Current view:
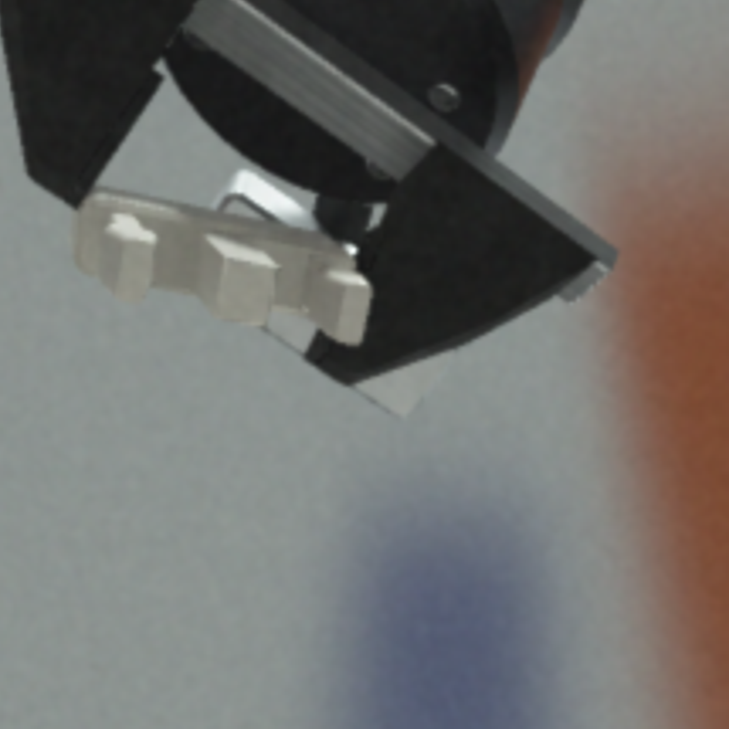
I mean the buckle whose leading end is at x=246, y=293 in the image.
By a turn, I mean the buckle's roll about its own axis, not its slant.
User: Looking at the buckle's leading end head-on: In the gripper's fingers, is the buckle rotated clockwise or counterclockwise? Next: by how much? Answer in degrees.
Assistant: 22° counterclockwise
